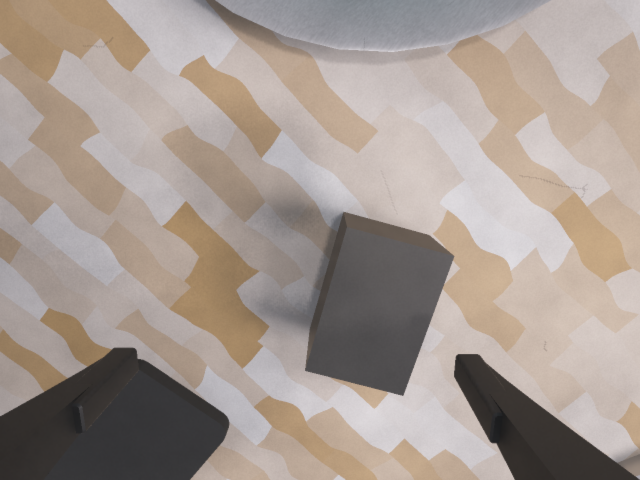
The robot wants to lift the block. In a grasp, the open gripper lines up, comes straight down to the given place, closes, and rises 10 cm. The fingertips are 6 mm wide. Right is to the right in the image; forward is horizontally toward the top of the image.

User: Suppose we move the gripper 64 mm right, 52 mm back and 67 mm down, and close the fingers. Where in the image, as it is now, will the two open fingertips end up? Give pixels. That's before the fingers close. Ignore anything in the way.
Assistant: (336, 383) and (531, 387)

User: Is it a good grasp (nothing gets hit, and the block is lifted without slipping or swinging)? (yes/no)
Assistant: no
